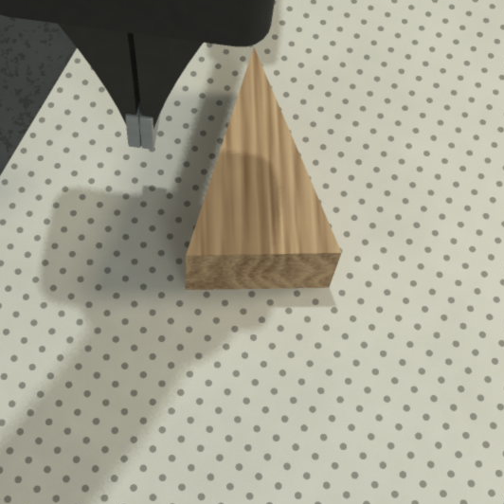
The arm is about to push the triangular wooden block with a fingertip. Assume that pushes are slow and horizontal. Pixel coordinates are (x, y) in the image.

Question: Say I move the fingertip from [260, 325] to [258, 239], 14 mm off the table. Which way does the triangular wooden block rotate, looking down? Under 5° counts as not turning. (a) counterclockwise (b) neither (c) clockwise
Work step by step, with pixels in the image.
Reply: In the image, it goes mostly up.
The center of mass is at [257, 201]. Projected to the push's height, it's at [256, 209].
The push's line passes through the center of mass.
Pushing up, through the center of mass, slides it with almost no turn.
Answer: b
